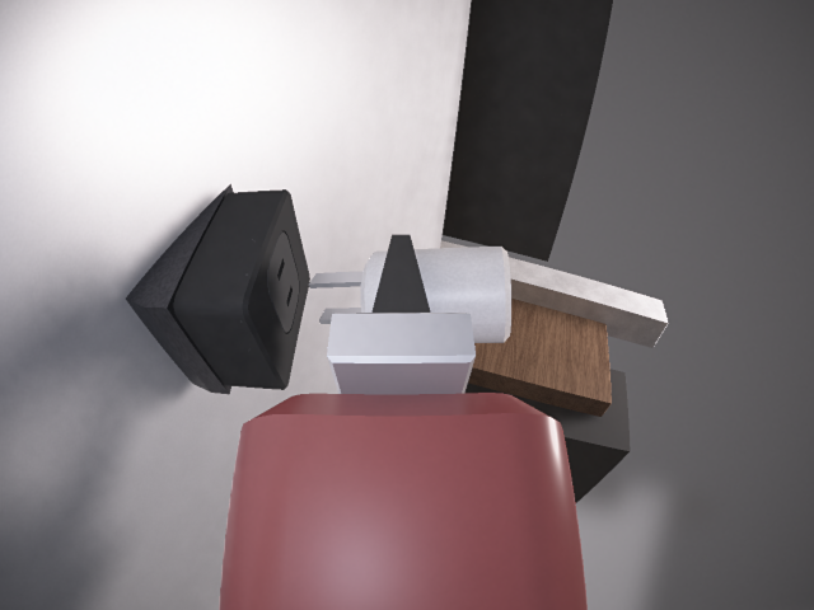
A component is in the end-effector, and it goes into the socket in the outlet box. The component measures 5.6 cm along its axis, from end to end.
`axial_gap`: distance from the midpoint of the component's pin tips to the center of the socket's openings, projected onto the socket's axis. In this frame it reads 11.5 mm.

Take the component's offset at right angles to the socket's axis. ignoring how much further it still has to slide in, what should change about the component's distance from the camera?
make it farther

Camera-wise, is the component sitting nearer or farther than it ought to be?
nearer

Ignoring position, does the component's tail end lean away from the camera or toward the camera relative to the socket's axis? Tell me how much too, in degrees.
toward, 11°

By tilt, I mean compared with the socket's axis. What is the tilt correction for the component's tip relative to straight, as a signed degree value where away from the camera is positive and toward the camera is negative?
-11°

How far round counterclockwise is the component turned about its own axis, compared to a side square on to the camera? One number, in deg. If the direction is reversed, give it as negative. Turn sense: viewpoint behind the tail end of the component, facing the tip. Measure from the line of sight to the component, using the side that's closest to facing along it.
32

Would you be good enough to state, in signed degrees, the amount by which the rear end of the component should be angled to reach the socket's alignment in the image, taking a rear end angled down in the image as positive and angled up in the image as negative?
+3°

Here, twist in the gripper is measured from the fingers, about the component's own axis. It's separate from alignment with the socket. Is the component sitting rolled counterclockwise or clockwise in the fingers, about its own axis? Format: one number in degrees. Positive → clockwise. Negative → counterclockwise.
17

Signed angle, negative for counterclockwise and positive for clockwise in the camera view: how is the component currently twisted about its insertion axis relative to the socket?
18°

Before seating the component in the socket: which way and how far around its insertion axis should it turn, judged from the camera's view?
counterclockwise 18°

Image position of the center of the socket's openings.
x=285, y=283

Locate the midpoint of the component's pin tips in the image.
x=317, y=298

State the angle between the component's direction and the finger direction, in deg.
84°

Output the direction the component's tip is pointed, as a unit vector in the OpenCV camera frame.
[-0.98, 0.02, 0.19]

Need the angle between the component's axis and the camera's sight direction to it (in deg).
66°

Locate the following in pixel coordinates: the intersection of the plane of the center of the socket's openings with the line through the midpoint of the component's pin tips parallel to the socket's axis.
x=281, y=298

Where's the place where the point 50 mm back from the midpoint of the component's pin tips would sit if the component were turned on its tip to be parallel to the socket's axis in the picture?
x=482, y=301
